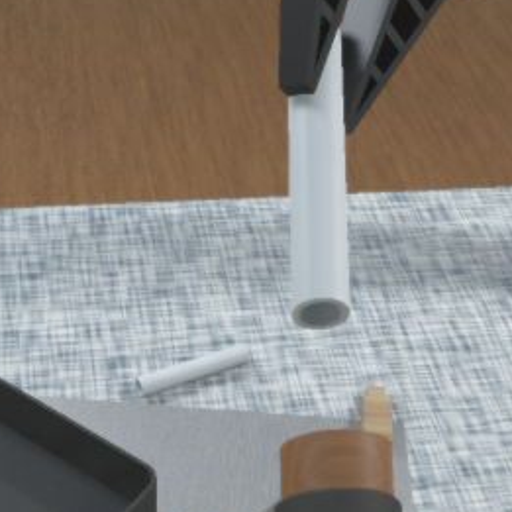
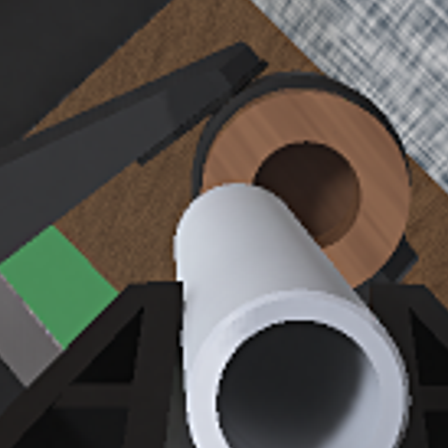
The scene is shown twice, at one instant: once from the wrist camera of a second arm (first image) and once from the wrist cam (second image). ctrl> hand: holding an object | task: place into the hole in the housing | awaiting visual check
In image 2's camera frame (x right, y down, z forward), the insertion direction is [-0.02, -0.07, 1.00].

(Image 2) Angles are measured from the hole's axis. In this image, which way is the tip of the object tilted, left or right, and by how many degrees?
Left, 2 degrees

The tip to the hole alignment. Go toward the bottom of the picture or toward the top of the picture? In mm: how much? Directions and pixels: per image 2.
2.2 mm up

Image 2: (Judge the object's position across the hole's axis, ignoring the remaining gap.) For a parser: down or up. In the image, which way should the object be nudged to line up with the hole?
up

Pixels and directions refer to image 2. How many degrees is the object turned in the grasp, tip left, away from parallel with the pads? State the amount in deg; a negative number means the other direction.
4
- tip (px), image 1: x=320, y=314
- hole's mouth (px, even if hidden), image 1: x=335, y=449
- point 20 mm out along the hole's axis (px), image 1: x=332, y=365
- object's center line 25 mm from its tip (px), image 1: x=318, y=216
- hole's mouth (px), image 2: x=305, y=196
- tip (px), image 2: x=237, y=246
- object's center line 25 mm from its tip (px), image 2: x=250, y=278
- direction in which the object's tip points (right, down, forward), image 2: [-0.05, -0.05, 1.00]
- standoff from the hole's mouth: 28.4 mm
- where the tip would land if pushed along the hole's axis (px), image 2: x=235, y=214
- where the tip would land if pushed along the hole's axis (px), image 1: x=324, y=436

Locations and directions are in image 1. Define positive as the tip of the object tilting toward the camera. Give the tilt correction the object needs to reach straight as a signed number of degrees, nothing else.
-2
